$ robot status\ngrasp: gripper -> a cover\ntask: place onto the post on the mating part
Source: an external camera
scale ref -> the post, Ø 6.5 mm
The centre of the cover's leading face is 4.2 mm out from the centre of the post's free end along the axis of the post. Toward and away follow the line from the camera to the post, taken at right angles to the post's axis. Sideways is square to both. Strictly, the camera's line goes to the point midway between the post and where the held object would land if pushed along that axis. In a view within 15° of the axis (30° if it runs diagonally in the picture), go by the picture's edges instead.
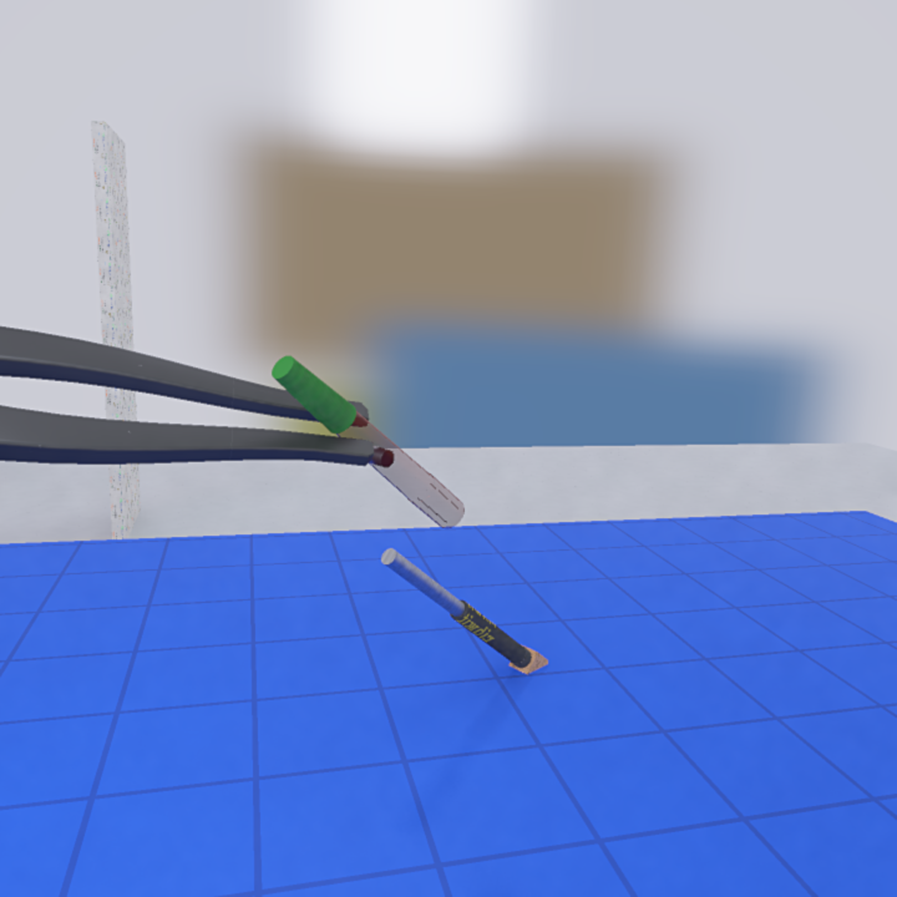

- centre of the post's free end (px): (388, 556)
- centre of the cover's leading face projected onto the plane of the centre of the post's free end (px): (456, 519)
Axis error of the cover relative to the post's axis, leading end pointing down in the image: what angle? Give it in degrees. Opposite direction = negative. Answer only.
-1.0
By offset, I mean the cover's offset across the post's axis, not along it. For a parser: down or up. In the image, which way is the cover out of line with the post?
up
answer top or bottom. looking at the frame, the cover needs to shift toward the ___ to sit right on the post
bottom
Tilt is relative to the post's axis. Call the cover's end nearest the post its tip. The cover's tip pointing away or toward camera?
away
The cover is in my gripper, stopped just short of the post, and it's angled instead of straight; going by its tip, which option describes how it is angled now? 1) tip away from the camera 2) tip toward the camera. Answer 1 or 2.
1
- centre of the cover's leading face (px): (450, 514)
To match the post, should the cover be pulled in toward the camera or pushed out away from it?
Pushed out
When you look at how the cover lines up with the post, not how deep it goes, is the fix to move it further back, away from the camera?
Yes
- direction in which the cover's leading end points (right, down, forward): [0.51, 0.50, 0.70]
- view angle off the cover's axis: 42.0 degrees
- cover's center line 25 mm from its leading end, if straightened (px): (411, 478)
